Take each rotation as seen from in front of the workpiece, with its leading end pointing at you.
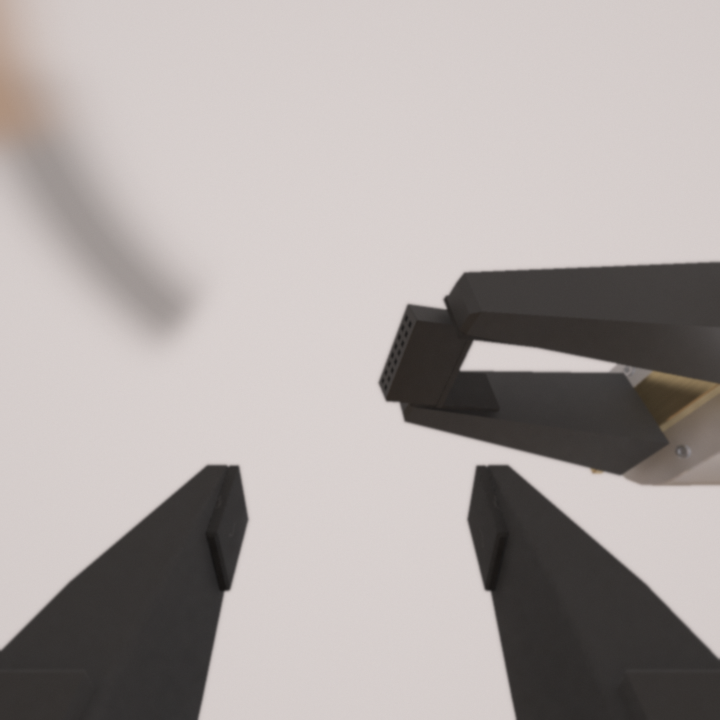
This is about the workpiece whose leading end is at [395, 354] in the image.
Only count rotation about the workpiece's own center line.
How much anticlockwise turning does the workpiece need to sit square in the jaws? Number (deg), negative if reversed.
-14
